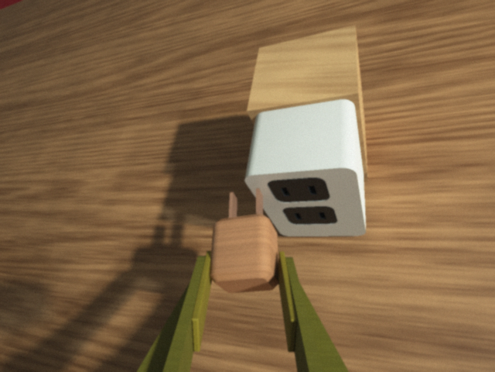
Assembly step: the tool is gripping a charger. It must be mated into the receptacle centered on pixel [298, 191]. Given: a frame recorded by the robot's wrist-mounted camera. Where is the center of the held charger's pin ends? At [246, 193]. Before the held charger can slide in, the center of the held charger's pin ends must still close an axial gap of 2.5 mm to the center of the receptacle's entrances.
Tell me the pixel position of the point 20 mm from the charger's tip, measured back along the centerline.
[245, 232]
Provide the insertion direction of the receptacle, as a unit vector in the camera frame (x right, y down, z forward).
[0.14, -0.85, 0.50]
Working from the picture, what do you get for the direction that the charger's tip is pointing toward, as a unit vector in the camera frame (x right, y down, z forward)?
[0.00, -0.84, 0.55]
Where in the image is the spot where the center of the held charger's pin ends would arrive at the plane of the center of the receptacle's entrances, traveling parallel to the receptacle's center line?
[247, 188]
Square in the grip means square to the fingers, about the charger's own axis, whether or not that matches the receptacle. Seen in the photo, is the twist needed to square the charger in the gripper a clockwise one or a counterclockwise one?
It's a clockwise twist.
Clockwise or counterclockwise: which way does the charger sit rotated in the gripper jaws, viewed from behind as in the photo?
Counterclockwise
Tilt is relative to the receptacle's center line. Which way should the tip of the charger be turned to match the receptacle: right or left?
Right
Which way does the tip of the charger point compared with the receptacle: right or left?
Left
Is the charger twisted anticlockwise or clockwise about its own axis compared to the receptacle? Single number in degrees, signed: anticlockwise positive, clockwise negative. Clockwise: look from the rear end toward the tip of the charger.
-4
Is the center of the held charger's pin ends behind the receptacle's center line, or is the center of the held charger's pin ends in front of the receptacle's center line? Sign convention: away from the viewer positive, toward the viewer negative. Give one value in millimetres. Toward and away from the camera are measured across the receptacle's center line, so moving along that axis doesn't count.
+3.6
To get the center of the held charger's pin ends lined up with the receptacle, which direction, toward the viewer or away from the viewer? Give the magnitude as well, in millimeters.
3.6 mm toward
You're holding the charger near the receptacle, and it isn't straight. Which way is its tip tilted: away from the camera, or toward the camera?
away
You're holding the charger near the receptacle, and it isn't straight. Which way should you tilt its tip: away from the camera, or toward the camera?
toward
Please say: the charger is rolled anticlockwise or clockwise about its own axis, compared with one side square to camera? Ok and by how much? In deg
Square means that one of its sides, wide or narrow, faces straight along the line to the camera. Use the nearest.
18 deg anticlockwise
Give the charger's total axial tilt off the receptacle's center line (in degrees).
8
